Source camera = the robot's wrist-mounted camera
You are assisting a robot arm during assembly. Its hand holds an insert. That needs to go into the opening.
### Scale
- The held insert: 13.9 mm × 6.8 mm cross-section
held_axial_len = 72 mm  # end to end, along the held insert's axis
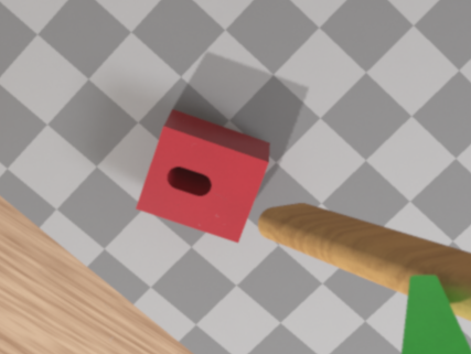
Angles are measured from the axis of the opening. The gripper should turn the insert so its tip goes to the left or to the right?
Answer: So the tip goes to the right.
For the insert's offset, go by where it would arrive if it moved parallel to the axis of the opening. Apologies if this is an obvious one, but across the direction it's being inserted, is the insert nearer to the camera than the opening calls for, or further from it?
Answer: nearer
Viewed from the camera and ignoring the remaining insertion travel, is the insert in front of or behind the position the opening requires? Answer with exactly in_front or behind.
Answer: in_front
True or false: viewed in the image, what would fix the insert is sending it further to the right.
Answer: False
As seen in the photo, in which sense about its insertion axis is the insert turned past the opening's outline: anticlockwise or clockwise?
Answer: anticlockwise
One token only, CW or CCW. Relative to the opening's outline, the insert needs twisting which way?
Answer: CW
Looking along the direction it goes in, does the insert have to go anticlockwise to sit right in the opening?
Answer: No
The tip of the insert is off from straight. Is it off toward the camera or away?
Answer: away
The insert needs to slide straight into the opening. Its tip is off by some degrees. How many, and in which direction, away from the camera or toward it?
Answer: 17 degrees, away from the camera.
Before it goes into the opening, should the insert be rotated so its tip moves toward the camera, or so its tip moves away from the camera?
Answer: It should be rotated so its tip moves toward the camera.
